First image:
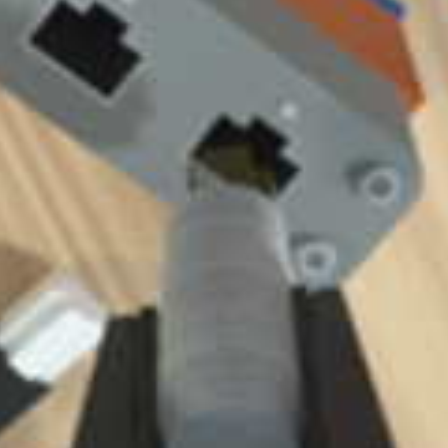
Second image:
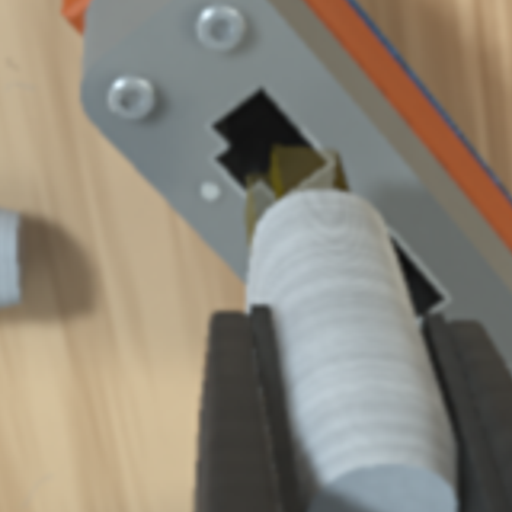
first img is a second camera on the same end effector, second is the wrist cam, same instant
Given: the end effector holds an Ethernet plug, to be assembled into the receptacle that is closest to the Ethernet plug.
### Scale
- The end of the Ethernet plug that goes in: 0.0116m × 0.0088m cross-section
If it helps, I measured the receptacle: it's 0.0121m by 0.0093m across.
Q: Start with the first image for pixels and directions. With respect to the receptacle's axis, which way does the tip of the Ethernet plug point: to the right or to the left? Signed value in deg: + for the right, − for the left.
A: -1

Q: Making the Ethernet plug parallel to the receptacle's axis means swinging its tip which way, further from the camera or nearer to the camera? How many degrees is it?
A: 1° further

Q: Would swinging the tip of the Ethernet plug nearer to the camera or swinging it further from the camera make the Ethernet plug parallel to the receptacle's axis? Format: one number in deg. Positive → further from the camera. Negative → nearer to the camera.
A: 1

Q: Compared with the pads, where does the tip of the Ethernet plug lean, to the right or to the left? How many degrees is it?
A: 0°

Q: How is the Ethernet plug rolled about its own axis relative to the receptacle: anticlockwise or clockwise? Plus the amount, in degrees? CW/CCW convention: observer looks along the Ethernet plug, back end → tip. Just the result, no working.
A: 44° clockwise

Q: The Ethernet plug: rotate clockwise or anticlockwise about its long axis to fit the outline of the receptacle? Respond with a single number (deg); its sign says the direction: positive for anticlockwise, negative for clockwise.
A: 44

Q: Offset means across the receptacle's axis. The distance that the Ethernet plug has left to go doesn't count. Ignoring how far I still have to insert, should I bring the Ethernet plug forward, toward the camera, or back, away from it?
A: I should bring it back.

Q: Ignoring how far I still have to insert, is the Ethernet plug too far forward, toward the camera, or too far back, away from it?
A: It's too far forward.

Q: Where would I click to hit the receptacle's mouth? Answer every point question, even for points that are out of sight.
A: x=244, y=162

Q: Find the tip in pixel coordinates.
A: x=225, y=193

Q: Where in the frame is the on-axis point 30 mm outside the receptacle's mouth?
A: x=249, y=281

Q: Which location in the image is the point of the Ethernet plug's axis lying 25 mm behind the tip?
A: x=229, y=303

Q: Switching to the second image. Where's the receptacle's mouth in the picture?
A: x=270, y=144

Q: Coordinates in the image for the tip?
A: x=299, y=197

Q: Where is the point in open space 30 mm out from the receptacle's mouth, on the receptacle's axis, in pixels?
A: x=300, y=287

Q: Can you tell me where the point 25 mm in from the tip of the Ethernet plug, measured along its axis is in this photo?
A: x=328, y=325

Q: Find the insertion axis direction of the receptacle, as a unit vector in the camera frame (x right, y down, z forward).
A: [0.03, -0.43, 0.90]

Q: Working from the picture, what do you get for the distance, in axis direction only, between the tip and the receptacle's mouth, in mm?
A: 10

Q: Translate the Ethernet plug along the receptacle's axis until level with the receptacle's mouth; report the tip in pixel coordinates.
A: x=288, y=154

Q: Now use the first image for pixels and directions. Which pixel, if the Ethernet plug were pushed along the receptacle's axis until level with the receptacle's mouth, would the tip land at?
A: x=225, y=156
